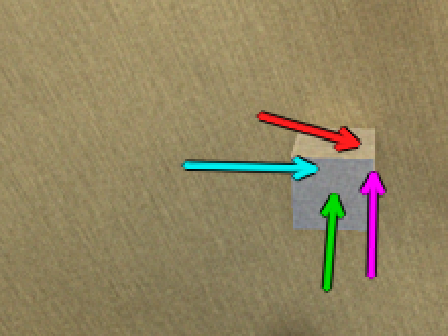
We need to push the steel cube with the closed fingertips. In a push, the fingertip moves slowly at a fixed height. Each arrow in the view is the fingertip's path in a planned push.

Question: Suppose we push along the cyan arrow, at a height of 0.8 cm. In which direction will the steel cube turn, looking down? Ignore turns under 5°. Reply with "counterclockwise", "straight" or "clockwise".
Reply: straight
